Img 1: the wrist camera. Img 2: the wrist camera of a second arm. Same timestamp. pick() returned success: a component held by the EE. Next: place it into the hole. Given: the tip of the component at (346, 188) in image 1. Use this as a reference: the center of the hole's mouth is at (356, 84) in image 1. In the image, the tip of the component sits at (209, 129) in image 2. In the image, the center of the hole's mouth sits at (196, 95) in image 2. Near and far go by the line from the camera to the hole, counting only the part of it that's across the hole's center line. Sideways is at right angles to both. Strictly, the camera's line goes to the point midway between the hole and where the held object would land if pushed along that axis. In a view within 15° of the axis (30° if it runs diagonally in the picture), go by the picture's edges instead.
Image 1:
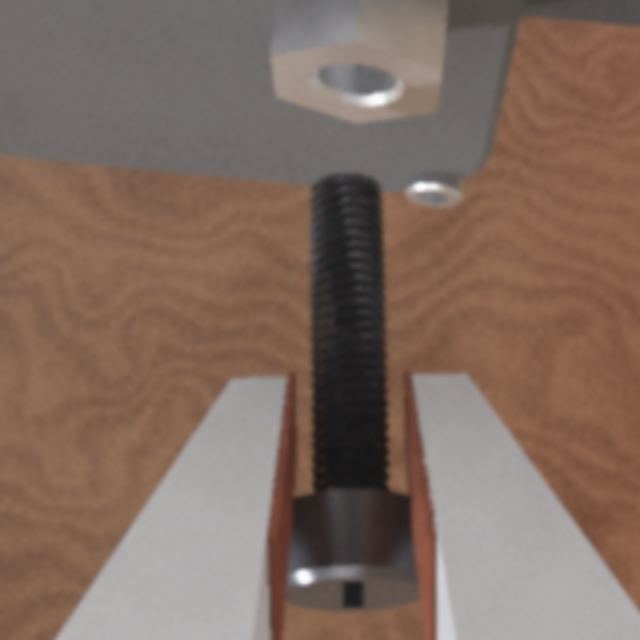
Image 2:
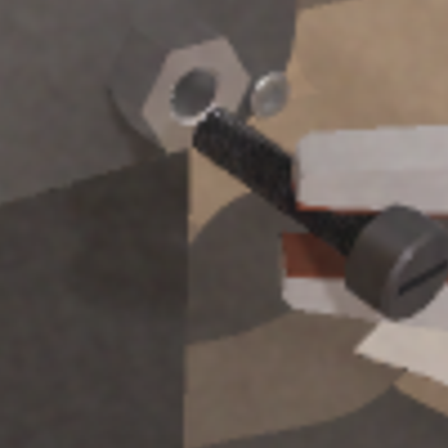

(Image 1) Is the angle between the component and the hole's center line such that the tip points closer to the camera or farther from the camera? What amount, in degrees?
farther, 9°
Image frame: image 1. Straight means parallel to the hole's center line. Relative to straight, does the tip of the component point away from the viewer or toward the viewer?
away
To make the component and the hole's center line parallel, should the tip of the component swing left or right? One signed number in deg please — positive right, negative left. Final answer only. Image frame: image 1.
6
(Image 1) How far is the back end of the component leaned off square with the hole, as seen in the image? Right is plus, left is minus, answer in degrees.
6°
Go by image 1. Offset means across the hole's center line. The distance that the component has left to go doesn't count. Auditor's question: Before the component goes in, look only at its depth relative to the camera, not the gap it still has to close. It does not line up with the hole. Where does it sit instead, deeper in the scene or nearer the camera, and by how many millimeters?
Deeper in the scene, 3.4 mm
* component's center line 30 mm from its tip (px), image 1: (352, 555)
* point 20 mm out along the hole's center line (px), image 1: (329, 325)
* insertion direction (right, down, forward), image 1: [0.10, -0.95, 0.30]
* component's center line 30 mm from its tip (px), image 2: (403, 264)
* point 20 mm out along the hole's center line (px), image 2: (299, 168)
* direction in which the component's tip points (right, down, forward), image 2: [-0.65, -0.50, 0.57]
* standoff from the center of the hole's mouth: 7.6 mm
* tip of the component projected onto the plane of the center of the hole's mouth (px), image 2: (172, 102)
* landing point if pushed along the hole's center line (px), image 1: (355, 102)
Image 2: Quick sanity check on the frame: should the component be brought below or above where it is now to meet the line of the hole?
Above
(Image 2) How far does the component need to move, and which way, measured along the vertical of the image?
2.3 mm toward the top
